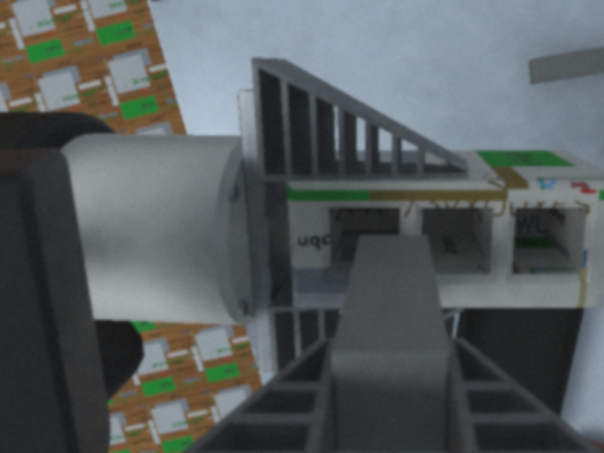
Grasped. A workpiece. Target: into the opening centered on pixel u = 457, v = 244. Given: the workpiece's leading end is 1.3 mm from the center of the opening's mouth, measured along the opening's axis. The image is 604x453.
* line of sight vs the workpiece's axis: 19 deg
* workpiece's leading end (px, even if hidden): (393, 265)
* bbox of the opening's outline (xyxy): [421, 209, 494, 277]
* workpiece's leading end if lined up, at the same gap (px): (458, 245)
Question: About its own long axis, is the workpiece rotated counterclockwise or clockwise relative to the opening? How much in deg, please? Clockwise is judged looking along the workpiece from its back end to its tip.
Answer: 0 deg
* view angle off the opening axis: 20 deg
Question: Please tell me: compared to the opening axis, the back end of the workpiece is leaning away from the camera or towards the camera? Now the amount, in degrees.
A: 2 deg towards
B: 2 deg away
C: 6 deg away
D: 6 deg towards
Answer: A
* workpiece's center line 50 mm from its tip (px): (392, 352)
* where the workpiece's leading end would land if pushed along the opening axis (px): (393, 264)
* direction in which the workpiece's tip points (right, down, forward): [0.01, -0.23, 0.97]
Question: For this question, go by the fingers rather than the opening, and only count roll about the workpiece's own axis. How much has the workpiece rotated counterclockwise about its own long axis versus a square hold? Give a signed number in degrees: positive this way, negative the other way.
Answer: 0
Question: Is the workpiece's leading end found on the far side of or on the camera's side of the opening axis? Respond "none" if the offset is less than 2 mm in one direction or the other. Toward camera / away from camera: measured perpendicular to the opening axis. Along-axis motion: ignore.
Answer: far side
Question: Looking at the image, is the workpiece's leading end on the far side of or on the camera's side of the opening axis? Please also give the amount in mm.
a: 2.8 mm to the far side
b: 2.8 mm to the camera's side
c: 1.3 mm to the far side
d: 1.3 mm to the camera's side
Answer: a
